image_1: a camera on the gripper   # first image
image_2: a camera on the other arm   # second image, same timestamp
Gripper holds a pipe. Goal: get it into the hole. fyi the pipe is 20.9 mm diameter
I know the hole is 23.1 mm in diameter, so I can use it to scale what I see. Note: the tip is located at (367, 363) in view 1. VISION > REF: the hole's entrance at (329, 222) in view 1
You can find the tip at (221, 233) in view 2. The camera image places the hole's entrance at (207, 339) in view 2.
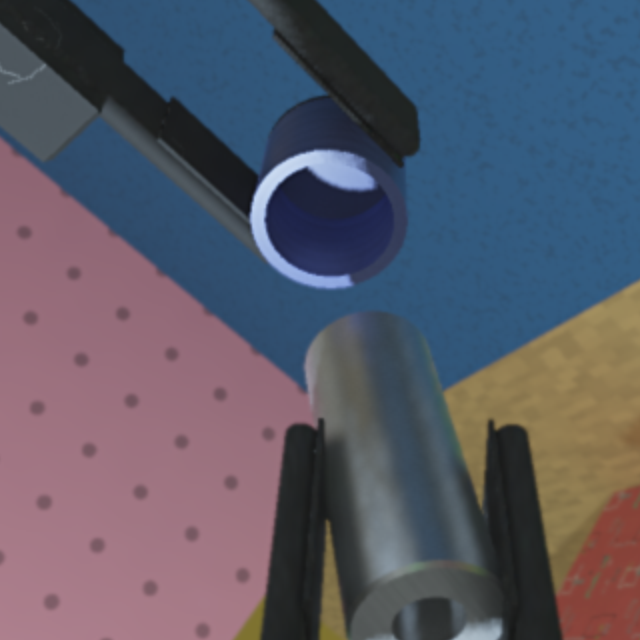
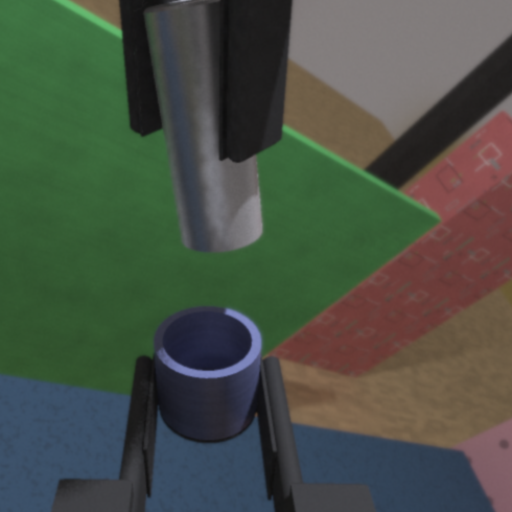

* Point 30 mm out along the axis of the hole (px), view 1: (320, 318)
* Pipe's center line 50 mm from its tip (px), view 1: (423, 597)
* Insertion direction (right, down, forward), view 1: [0.05, -0.56, 0.83]
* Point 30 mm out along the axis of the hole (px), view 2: (206, 239)
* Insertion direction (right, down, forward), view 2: [0.05, 0.81, 0.58]
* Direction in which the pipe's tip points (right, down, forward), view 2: [0.16, 0.86, 0.48]
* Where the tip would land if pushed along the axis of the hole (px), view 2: (220, 302)
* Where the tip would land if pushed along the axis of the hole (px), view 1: (369, 290)
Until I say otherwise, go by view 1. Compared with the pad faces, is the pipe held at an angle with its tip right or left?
Left
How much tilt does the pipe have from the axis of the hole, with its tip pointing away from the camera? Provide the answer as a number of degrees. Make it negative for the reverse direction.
0.8
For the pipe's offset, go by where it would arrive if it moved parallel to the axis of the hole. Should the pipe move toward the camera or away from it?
toward
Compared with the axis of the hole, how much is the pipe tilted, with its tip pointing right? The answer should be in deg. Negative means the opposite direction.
-8.9
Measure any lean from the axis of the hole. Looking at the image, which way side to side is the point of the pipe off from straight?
Left
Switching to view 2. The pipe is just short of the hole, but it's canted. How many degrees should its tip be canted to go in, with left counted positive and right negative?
+7.1°
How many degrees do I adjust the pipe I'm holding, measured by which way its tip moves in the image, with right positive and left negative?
-7.1°
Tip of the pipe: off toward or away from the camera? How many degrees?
Toward, 5.5°
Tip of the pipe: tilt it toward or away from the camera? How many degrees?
Away, 5.5°
